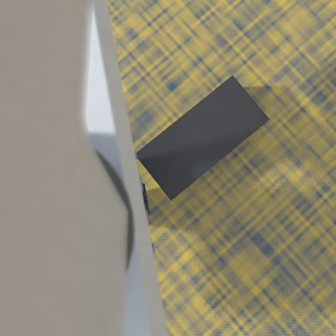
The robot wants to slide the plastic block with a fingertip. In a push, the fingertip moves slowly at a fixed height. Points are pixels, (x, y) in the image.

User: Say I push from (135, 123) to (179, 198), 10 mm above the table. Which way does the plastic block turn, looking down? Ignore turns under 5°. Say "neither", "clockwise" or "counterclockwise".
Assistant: counterclockwise
